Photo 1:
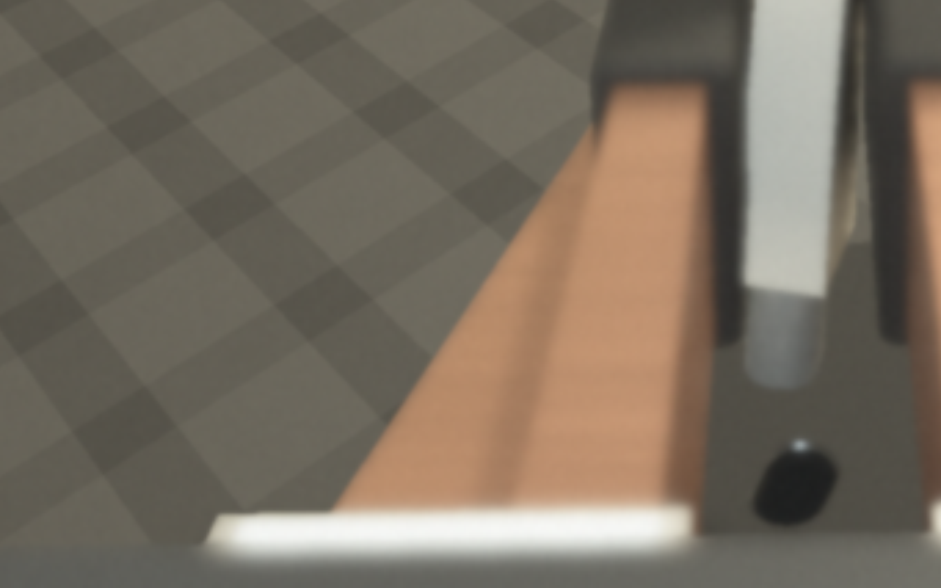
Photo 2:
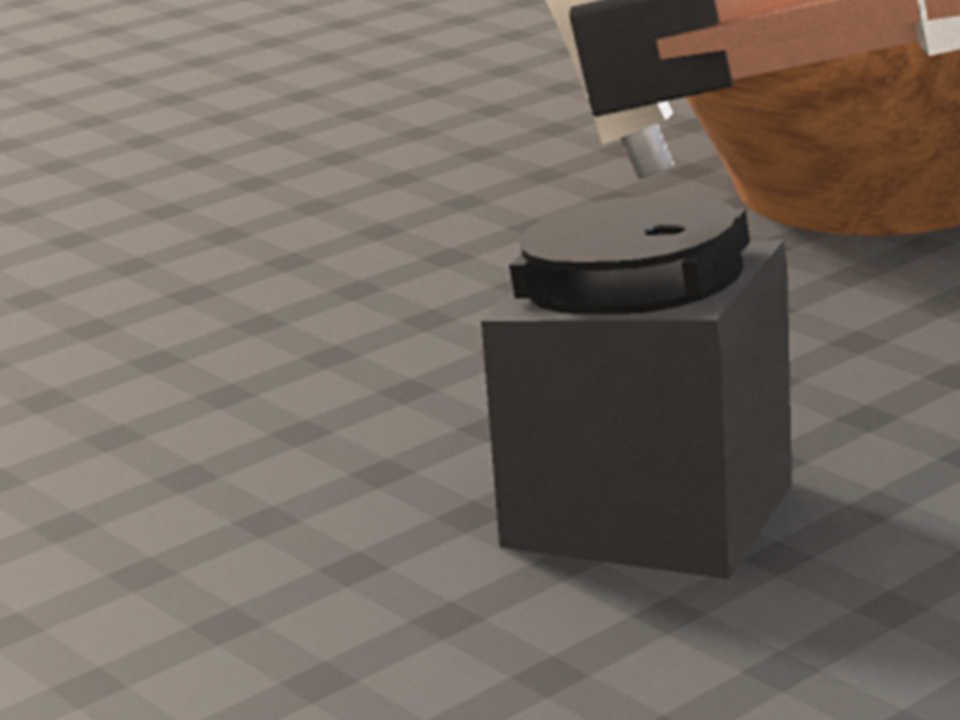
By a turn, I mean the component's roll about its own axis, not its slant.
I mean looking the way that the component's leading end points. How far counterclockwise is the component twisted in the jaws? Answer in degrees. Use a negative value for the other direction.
-11
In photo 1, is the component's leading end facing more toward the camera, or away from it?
Away
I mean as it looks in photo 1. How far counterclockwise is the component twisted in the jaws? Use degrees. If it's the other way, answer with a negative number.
-11
